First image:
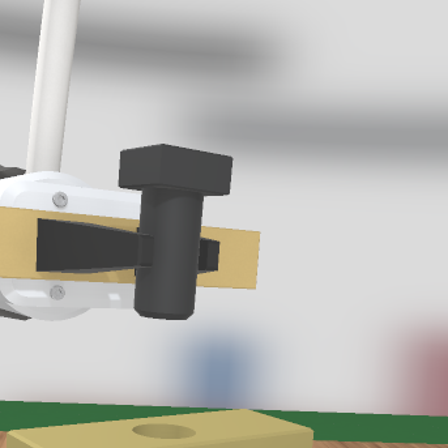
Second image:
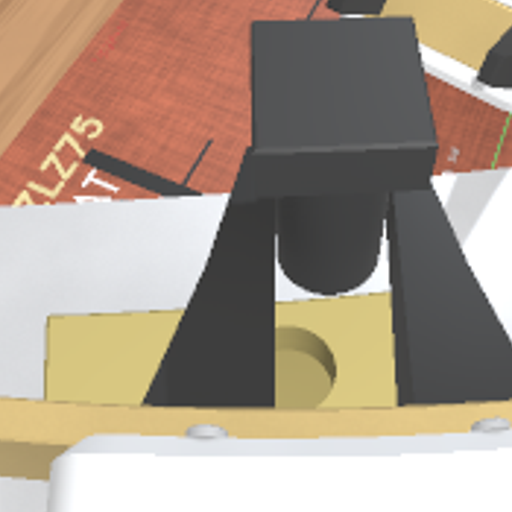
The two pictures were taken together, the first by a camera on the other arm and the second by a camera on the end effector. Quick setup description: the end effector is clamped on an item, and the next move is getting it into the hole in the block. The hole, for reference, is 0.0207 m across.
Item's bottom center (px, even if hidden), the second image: (327, 255)
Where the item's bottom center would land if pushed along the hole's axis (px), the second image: (319, 338)
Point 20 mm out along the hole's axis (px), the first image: (167, 369)
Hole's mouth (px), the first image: (164, 431)
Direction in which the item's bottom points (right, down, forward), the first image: [-0.08, 0.98, 0.18]

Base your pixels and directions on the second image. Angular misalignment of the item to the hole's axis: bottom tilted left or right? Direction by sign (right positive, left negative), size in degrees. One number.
1
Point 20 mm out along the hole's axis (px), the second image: (287, 332)
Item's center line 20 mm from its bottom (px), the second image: (331, 192)
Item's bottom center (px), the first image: (163, 317)
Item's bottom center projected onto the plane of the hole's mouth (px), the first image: (156, 437)
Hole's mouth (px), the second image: (286, 370)

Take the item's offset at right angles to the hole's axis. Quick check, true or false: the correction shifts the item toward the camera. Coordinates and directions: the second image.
True
